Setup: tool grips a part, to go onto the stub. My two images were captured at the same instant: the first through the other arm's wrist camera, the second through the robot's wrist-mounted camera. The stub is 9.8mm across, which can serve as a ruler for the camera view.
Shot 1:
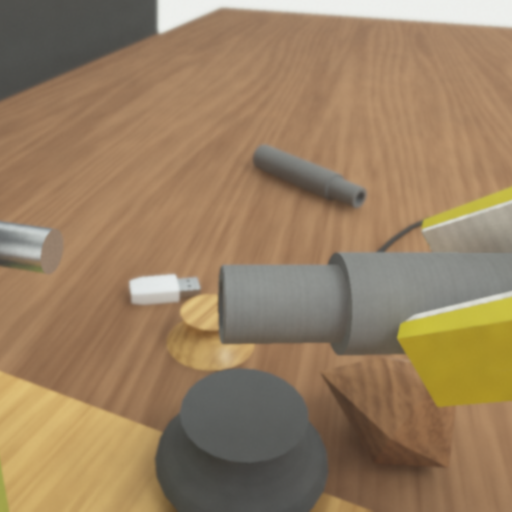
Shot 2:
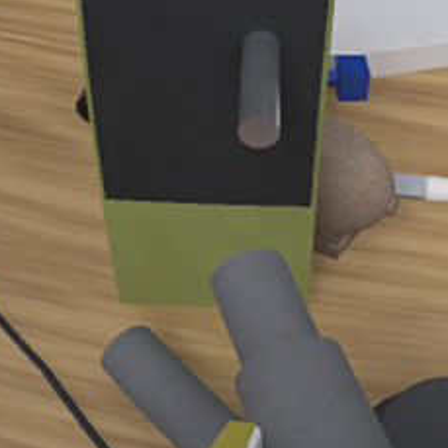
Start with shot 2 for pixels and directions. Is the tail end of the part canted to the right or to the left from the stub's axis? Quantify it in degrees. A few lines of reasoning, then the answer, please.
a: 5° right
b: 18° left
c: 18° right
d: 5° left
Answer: Leading end at [248, 273]
30 mm back along its center line: [300, 395]
If it were straight, that would be at [248, 400]
The difference has a component of 52.4 px to the right
At about 5.6 px/mm, that's 52.4 / 5.6 = 9.4 mm
Its tail end leans asin(9.4 / 30) = 18° that way, so its leading end points to the left
Final answer: c
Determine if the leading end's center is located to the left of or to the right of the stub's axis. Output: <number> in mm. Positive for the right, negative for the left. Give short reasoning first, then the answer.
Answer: Leading end at [248, 273], stub at [259, 132]
Gap along the axis ≈ 37.6 mm
Pushed straight on, it lands at [250, 149]
Its miss has a component of 8.4 px to the left
Scale that way ≈ 4.28 px/mm
Offset = 8.4 / 4.28 = 2.0 mm
Final answer: -2.0
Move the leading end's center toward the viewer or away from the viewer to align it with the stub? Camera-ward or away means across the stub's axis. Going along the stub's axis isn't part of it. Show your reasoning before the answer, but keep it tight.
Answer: Shot 2: leading end at [248, 273], stub at [259, 132]
Shot 1: leading end at [220, 304], stub at [52, 251]
Let g be the gap along the axis, d the offset away from shot 2's camera, and s the offset to the right in shot 2
s ≈ -2.0 mm
In shot 2 it looks 28.7 mm out along the axis: 0.66 g + 0.75 d + 0.01 s = 28.7
In shot 1 it looks 5.5 mm across the axis (down is positive): 0.85 d - 0.53 s = 5.5
Solving: g = 37.6 mm, d = 5.2 mm
Final answer: toward
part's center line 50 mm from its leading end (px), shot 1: [454, 302]
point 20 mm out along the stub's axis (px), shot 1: [141, 264]
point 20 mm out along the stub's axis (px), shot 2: [258, 194]
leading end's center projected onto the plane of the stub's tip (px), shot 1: [50, 277]
